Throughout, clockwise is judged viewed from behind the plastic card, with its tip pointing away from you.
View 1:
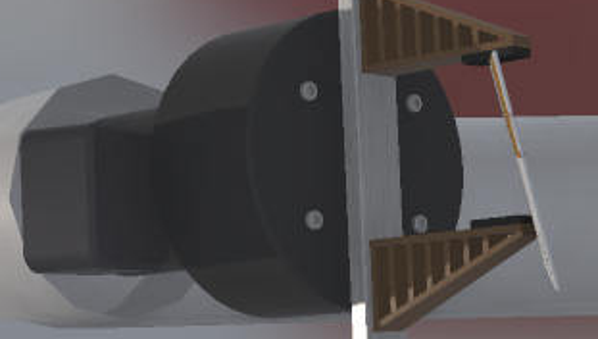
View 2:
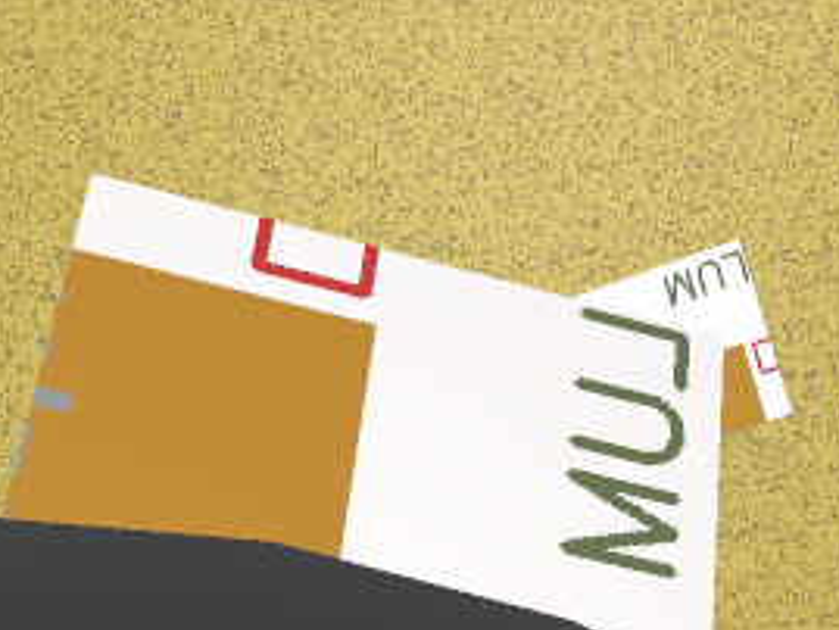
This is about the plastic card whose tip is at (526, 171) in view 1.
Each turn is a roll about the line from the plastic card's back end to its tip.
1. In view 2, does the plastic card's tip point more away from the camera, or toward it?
away

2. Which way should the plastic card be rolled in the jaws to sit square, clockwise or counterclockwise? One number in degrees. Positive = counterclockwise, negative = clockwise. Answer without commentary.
+12

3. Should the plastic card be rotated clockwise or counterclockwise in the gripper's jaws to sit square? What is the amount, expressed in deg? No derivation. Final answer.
counterclockwise, 12 deg
